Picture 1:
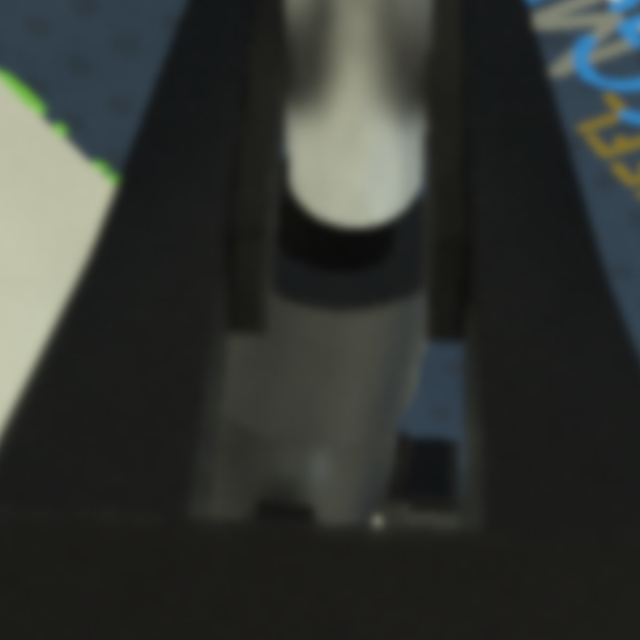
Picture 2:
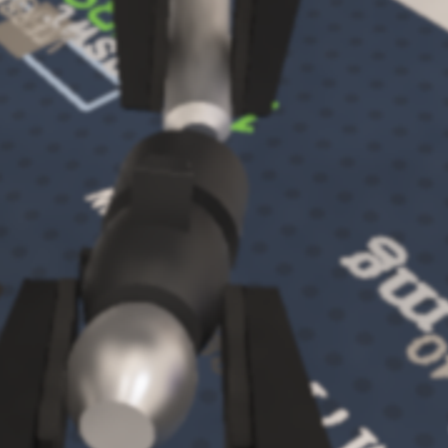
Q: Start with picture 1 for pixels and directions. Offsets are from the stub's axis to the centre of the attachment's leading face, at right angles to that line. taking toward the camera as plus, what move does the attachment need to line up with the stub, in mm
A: +2 mm
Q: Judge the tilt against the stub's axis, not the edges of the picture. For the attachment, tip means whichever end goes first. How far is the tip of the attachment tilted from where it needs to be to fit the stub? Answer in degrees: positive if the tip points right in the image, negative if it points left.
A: +9°
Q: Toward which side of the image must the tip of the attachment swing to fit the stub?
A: Left
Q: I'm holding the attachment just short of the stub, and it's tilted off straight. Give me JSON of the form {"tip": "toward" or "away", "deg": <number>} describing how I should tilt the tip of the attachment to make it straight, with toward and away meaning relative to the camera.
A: {"tip": "toward", "deg": 17}
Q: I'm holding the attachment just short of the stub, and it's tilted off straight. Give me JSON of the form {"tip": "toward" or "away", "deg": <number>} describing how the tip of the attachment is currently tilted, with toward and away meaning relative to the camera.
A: {"tip": "away", "deg": 17}
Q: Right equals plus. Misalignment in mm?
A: -2 mm
